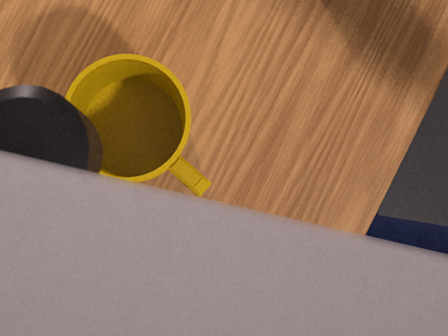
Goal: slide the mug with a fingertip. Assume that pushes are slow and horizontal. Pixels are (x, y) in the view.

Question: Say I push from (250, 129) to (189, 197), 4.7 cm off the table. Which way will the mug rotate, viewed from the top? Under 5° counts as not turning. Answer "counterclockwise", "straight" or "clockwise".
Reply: clockwise
